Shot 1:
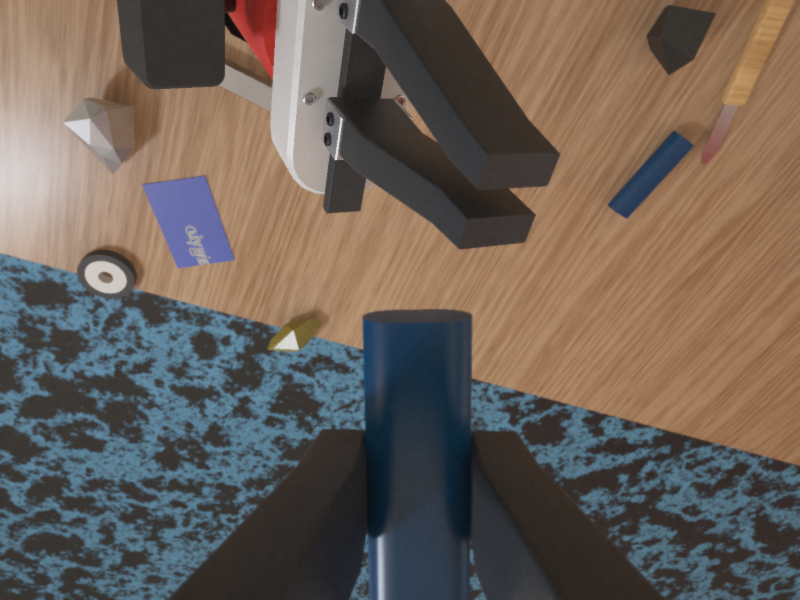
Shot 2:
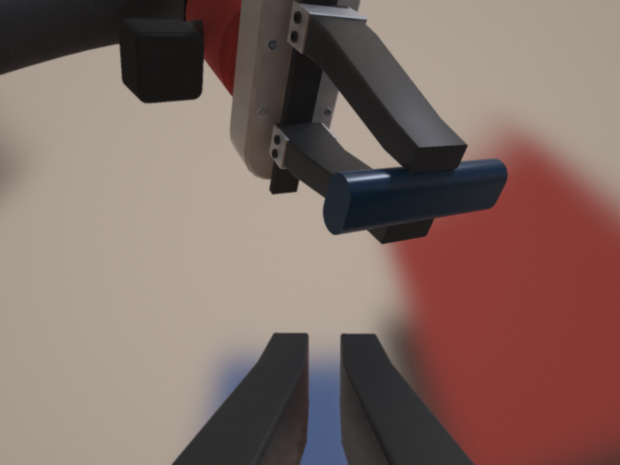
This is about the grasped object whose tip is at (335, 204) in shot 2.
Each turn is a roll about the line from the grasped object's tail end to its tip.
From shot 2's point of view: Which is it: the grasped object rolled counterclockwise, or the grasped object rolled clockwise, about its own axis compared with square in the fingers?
counterclockwise
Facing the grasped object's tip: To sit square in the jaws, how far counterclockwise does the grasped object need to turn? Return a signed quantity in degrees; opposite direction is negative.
-3
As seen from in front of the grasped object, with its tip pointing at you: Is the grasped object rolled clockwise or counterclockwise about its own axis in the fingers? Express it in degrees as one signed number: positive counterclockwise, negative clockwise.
3
